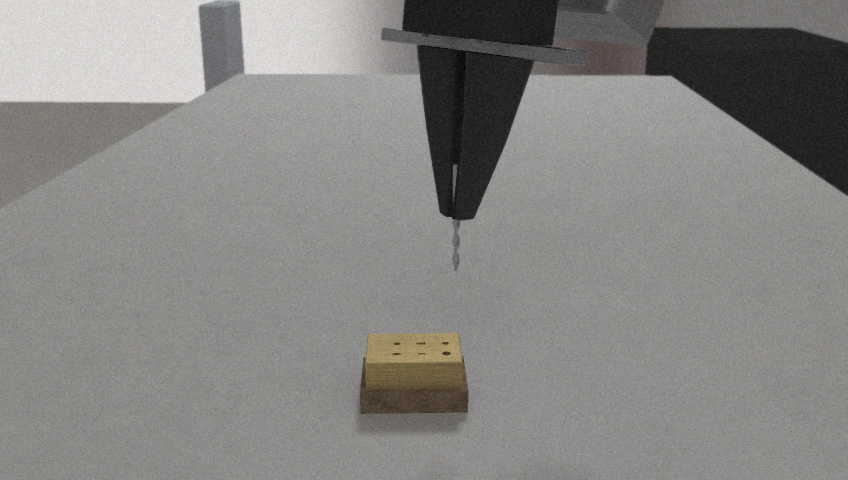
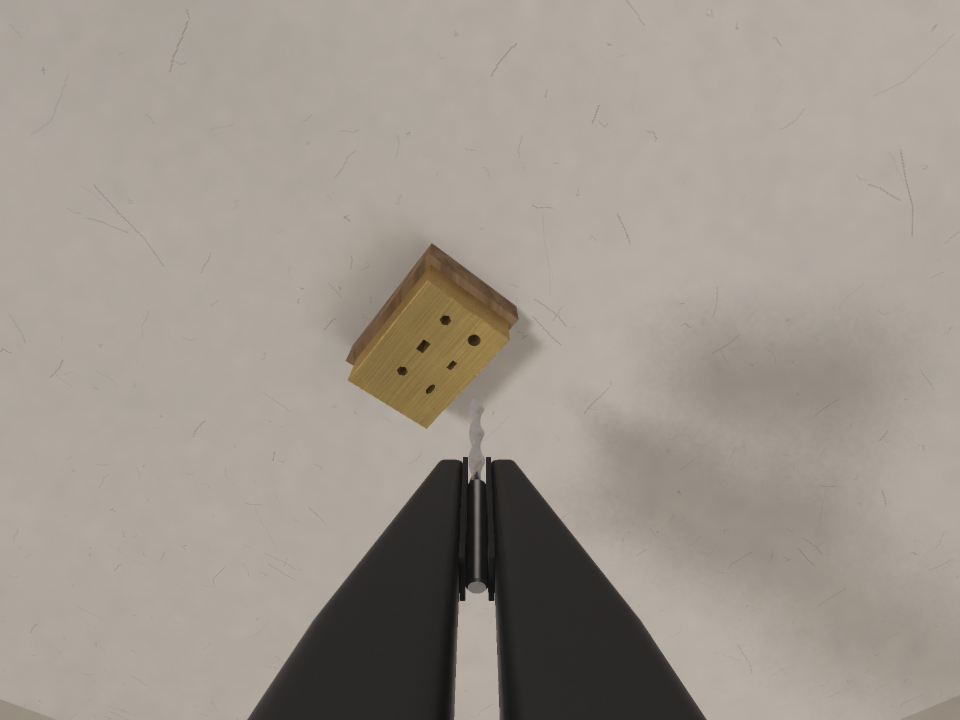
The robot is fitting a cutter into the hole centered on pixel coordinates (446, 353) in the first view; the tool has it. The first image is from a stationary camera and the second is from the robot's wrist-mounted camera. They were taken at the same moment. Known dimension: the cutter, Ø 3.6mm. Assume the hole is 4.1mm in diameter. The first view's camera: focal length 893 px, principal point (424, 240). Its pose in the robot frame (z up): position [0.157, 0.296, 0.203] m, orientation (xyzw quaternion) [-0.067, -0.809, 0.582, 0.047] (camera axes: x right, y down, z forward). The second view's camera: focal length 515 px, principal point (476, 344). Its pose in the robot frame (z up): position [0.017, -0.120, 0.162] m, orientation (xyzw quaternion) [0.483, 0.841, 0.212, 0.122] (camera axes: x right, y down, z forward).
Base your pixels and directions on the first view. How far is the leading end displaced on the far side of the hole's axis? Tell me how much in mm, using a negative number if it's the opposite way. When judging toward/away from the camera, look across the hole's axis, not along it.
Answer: 2.3

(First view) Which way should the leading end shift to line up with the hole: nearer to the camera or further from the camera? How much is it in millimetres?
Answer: 2.3 mm nearer
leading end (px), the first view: (455, 269)
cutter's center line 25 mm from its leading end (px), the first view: (456, 218)
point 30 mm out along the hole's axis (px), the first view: (446, 294)
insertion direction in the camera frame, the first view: [0.00, 0.95, 0.32]
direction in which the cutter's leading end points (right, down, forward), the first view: [0.00, 0.95, 0.32]
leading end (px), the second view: (476, 403)
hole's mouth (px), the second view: (474, 340)
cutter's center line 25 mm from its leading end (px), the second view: (476, 475)
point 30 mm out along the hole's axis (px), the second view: (473, 393)
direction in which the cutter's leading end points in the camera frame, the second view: [0.00, -0.47, 0.88]
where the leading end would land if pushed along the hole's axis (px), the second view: (476, 327)
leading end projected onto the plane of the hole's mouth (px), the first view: (454, 351)

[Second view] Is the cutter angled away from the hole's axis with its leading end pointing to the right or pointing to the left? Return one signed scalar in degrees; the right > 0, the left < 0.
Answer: 0
